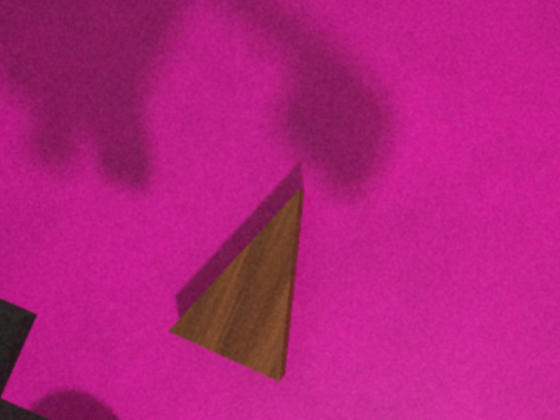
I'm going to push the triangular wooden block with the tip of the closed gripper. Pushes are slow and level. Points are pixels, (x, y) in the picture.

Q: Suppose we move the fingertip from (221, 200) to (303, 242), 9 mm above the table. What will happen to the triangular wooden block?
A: It slides, and turns clockwise by about 35° (seen from above).
